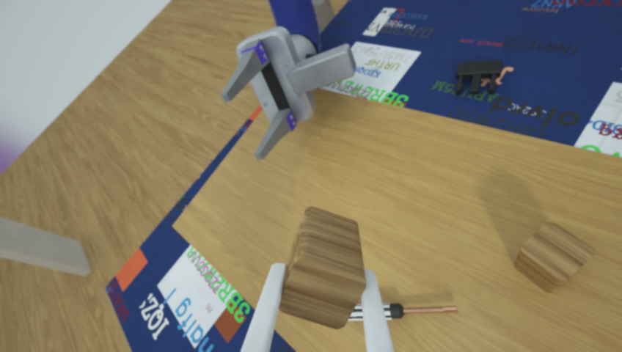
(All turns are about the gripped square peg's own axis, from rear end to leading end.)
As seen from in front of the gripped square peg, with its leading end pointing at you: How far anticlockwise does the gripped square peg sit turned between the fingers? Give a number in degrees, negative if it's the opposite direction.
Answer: 17.4
